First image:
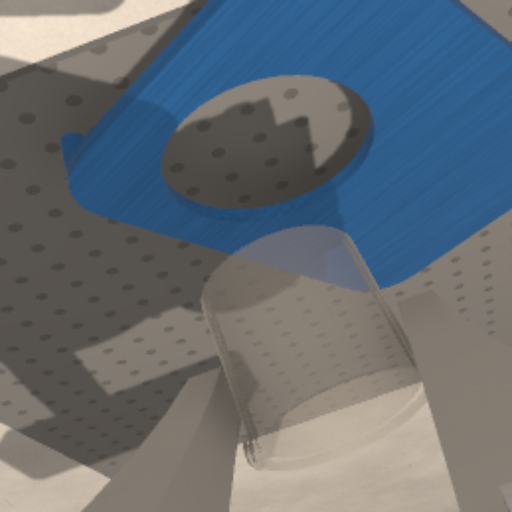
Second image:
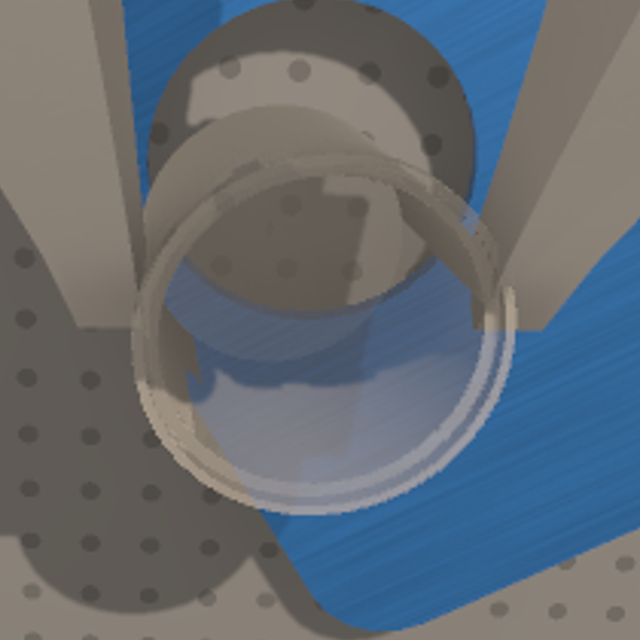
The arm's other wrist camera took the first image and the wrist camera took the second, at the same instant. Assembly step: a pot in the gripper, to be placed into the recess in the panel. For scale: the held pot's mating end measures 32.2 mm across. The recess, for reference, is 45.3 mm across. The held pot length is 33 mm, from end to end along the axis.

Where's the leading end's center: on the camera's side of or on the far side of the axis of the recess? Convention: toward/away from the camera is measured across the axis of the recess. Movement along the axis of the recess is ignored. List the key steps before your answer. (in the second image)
The second image: leading end at (275, 240), recess at (311, 166)
The first image: leading end at (279, 279), recess at (270, 155)
Let g be the gap along the axis, d the offset away from the second image's camera, and s the offset to the right in the second image
s ≈ -5.9 mm
In the second image it looks 7.6 mm out along the axis: 0.26 g + 0.96 d + 0.06 s = 7.6
In the first image it looks 23.2 mm out along the axis: 0.79 g + 0.58 d - 0.17 s = 23.2
Solving: g = 27.5 mm, d = 0.8 mm
=> far side
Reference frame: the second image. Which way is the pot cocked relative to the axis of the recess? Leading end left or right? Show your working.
Leading end at (275, 240)
30 mm back along its center line: (321, 334)
If it were straight, that would be at (284, 336)
The difference has a component of 37.4 px right
At about 10.31 px/mm, that's 37.4 / 10.31 = 3.6 mm
Its back end leans asin(3.6 / 30) = 7° that way, so its leading end points left
=> left
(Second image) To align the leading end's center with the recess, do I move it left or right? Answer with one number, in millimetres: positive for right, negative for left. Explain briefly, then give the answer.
Leading end at (275, 240), recess at (311, 166)
Gap along the axis ≈ 27.4 mm
Pushed straight in, it lands at (269, 178)
Its miss has a component of 43.4 px left
Scale that way ≈ 7.3 px/mm
Offset = 43.4 / 7.3 = 5.9 mm
=> 5.9
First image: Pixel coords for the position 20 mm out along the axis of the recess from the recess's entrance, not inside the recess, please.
(294, 234)
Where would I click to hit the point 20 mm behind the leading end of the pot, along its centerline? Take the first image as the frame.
(318, 364)
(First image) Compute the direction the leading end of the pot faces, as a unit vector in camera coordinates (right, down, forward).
[-0.38, -0.81, 0.45]
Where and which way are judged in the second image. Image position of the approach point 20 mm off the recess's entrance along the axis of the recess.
(320, 208)
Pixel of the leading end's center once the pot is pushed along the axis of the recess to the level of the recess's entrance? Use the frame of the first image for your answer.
(247, 170)
